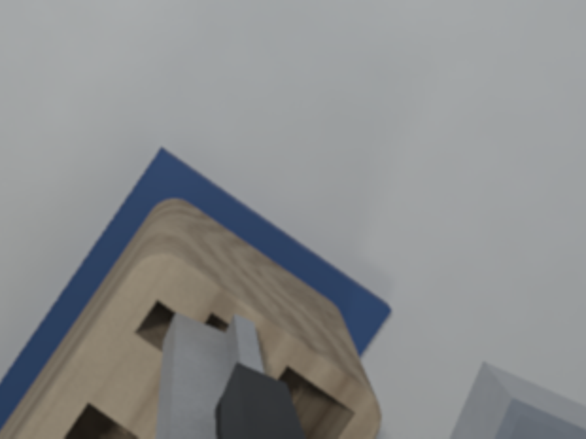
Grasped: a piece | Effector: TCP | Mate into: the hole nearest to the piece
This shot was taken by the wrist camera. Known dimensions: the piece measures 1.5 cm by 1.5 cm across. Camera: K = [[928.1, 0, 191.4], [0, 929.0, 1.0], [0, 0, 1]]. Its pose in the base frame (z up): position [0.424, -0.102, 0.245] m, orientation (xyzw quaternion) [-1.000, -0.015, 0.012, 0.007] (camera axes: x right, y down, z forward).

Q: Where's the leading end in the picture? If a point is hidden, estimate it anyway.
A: [204, 340]

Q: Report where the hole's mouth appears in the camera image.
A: [179, 340]

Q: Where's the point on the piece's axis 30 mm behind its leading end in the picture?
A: [206, 405]

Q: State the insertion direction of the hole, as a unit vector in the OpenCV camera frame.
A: [0.02, 0.01, 1.00]

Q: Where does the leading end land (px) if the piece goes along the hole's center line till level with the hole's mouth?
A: [204, 329]

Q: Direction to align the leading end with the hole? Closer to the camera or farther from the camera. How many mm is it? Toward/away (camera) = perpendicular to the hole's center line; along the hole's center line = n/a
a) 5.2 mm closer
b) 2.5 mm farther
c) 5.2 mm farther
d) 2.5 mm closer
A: b

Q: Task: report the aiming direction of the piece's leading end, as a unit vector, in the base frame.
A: [-0.02, 0.01, -1.00]

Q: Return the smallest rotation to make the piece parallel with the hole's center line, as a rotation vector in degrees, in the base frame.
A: [-1, -1, 0]

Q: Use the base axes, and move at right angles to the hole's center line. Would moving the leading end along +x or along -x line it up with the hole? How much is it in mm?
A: -x, 5.1 mm

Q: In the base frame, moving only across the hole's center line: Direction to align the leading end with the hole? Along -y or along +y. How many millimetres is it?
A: -y, 2.4 mm

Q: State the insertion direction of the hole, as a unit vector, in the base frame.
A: [0.00, 0.00, -1.00]

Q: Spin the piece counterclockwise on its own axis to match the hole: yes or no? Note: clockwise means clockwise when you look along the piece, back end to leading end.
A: No
